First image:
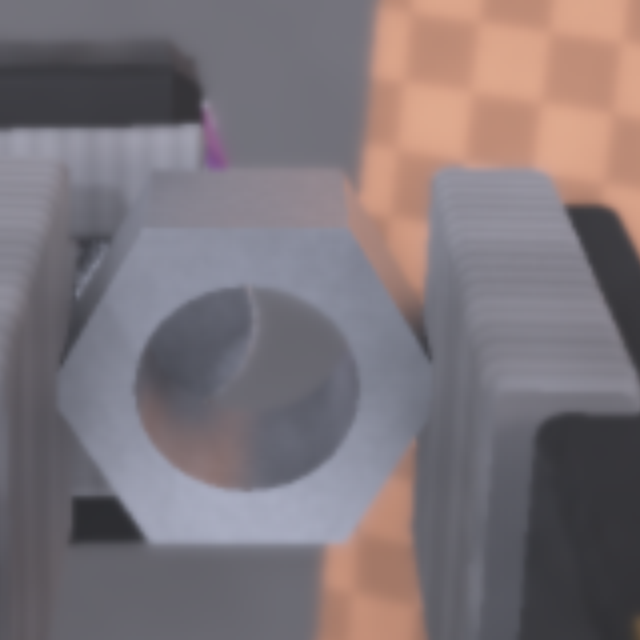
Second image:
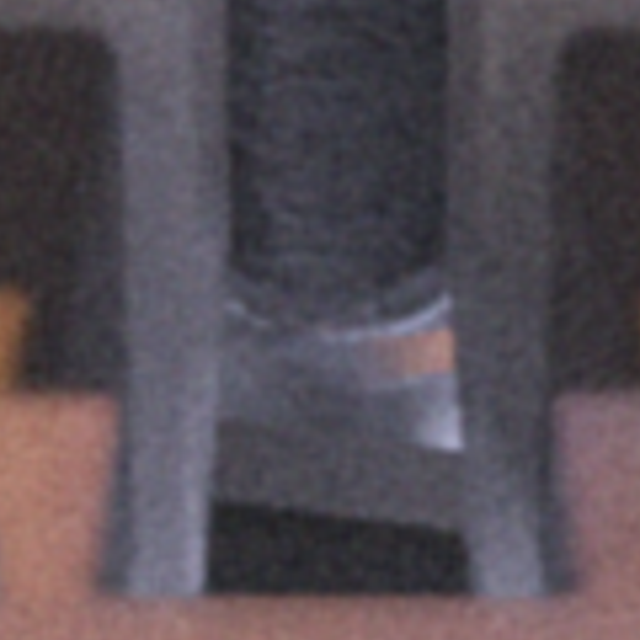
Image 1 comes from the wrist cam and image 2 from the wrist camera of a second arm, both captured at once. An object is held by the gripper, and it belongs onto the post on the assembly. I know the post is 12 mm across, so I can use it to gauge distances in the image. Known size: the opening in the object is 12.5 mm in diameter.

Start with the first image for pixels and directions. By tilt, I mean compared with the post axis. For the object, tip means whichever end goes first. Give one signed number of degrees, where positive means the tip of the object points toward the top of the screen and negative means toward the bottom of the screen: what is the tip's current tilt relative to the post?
10
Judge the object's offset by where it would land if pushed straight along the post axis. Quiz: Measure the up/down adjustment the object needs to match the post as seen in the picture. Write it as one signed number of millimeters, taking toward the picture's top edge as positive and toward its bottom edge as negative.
-1 mm
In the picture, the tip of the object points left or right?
right
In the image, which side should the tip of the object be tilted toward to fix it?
Left
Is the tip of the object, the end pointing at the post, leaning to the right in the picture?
Yes
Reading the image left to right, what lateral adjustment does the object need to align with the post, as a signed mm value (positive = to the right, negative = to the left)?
-5 mm
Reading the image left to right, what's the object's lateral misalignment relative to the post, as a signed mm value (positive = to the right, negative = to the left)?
+5 mm
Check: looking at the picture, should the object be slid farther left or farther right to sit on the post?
Farther left
